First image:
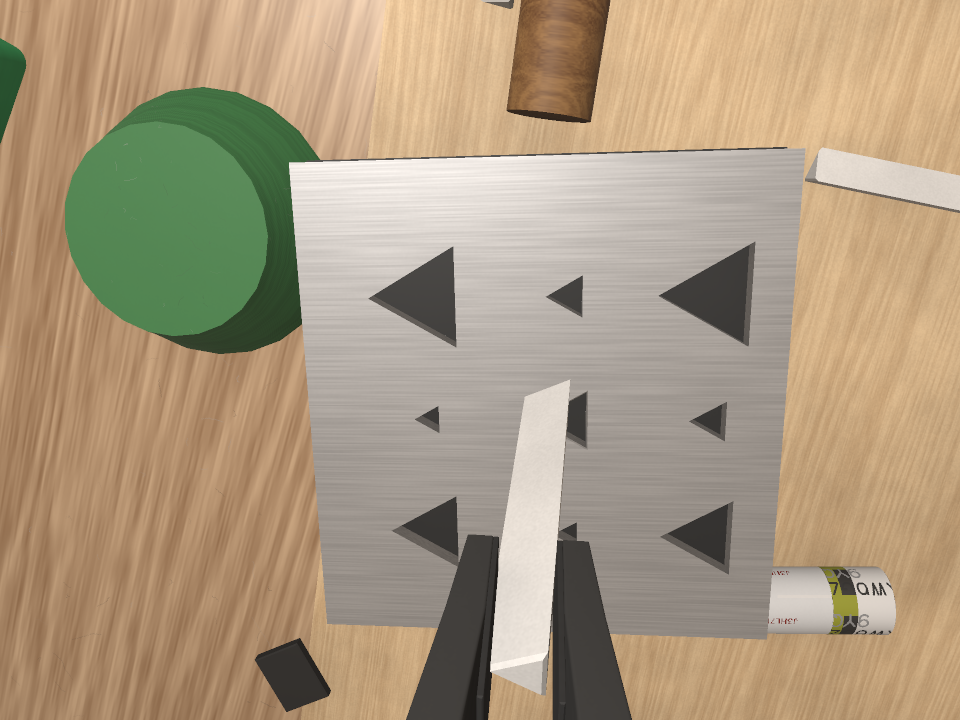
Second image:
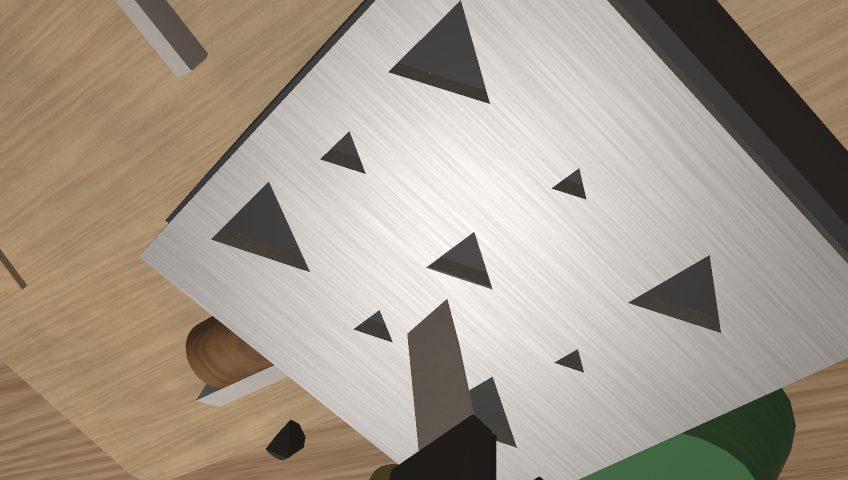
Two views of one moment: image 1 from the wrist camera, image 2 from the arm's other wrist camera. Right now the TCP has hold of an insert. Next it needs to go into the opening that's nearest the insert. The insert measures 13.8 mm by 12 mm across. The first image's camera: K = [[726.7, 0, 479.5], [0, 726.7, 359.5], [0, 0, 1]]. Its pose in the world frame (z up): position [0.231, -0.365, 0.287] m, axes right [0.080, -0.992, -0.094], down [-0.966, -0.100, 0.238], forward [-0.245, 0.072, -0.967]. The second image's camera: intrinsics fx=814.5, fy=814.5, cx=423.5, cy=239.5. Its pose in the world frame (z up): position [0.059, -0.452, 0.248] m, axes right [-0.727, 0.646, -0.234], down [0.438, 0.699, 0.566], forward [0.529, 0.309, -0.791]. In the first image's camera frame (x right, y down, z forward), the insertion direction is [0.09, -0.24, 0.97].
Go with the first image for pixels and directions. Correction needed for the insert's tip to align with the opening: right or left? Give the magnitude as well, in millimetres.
right, 4 mm
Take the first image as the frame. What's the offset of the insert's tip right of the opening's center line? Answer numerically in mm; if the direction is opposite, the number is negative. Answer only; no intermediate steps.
-4
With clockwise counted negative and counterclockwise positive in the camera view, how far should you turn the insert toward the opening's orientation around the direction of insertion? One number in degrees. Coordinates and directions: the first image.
+3°
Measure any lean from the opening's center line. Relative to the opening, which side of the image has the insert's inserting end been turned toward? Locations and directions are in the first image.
Right
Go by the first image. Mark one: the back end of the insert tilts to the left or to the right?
left
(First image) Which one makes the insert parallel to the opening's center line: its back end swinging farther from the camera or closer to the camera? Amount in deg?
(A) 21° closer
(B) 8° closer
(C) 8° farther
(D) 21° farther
A
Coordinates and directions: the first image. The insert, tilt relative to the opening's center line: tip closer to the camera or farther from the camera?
closer
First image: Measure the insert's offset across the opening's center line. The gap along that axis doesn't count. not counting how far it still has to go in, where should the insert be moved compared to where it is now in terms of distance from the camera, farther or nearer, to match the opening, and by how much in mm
farther, 11 mm
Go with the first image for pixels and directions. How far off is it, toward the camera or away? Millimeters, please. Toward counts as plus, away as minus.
+11 mm
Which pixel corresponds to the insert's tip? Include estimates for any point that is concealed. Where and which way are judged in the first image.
[554, 397]
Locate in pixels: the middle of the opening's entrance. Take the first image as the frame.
[569, 420]
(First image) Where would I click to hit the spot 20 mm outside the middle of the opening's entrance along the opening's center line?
[571, 444]
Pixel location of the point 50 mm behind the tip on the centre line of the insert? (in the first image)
[539, 538]
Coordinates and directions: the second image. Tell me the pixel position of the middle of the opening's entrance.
[464, 263]
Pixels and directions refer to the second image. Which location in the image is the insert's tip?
[437, 324]
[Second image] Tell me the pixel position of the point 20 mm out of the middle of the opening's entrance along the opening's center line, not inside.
[447, 313]
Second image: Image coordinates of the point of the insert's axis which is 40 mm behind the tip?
[453, 418]
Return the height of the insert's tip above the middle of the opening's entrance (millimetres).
12 mm
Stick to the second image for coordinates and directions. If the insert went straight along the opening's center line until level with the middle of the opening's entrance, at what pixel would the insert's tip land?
[448, 294]
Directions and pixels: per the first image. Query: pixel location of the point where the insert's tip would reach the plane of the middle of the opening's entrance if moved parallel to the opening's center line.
[554, 384]
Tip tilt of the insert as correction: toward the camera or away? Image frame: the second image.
As correction, the tip should be tilted 17° toward the camera.
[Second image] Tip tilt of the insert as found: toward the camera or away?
As found, the tip is tilted 17° away from the camera.
